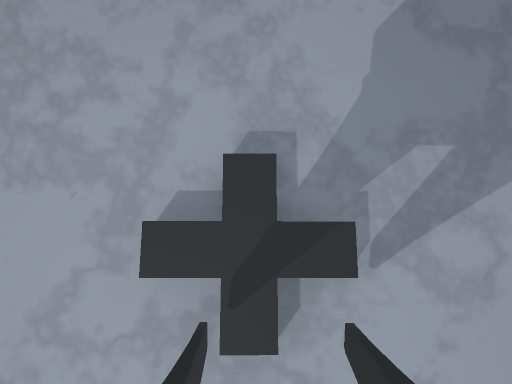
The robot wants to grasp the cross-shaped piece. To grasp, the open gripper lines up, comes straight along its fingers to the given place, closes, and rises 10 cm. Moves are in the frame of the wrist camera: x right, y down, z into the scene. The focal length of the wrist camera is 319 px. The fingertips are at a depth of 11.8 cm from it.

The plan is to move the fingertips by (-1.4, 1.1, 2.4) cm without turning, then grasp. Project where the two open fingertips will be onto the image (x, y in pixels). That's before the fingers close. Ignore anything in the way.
(184, 335) and (298, 335)

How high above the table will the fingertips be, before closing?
0.5 cm

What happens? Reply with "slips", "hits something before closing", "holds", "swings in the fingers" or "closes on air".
holds

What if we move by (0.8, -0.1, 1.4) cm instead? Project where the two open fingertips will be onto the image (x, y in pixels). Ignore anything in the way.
(231, 318) and (354, 318)
